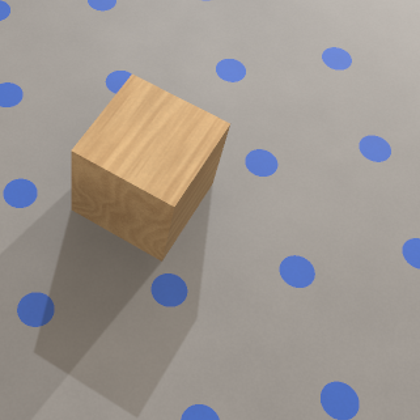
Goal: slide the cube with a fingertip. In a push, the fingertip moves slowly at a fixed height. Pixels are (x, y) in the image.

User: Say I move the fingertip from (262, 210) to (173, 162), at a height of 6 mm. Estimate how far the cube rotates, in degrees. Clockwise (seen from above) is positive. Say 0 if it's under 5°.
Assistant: -50
